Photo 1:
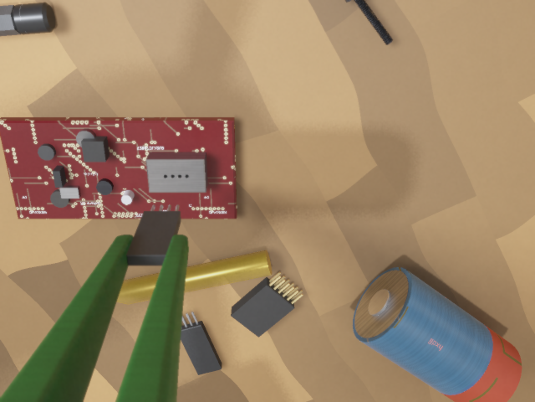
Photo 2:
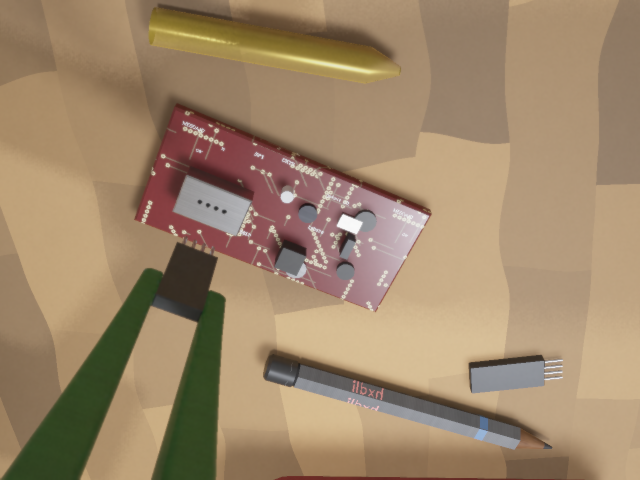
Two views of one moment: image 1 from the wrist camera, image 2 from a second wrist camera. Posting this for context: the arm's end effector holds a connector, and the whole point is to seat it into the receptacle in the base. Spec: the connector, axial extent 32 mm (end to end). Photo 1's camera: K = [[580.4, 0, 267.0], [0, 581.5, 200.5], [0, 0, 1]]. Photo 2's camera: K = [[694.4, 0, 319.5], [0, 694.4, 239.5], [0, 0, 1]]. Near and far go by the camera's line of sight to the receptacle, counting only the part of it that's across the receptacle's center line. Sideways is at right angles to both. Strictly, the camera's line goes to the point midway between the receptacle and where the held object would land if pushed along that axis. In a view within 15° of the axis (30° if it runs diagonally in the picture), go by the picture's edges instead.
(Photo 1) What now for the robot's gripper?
It's lined up and straight, so slide it straight in.
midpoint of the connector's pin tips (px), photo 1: (165, 206)
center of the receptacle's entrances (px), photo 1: (176, 176)
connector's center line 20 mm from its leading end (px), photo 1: (155, 237)
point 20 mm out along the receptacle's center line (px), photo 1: (167, 202)
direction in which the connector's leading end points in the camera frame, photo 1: [0.00, -0.45, 0.89]
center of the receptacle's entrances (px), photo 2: (212, 207)
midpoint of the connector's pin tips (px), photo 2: (199, 242)
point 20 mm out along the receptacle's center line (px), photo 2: (201, 237)
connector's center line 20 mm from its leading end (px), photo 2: (186, 281)
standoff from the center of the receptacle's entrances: 0.0231 m
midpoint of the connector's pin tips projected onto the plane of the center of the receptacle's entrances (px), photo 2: (211, 207)
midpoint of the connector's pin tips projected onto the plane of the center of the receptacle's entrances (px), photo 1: (176, 176)
